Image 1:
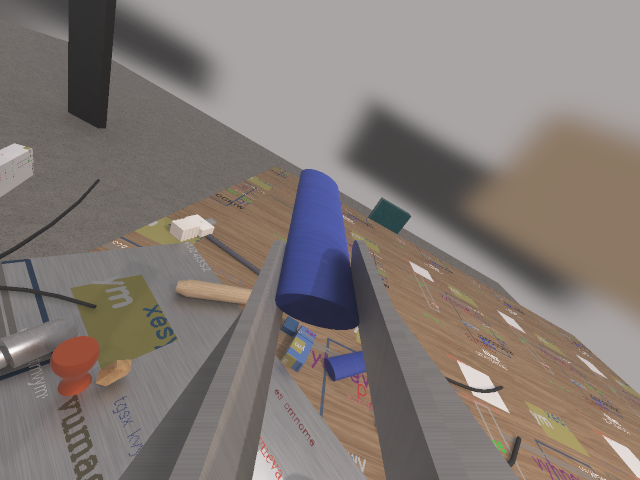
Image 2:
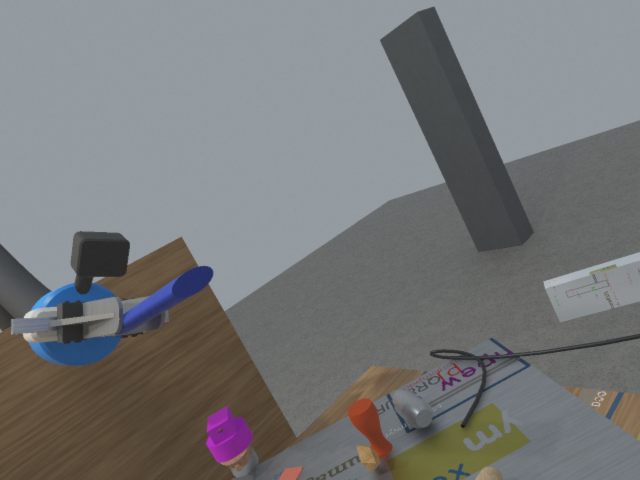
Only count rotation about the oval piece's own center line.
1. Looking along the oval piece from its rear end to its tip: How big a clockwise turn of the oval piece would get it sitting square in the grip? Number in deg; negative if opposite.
-28
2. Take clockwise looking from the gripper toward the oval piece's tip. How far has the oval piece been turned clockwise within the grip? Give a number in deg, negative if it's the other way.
28
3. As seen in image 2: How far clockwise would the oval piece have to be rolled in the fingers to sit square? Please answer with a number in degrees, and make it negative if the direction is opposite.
28
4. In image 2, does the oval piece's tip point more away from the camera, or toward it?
Toward
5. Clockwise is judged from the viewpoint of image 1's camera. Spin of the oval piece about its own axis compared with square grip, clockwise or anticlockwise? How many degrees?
Clockwise, 28°
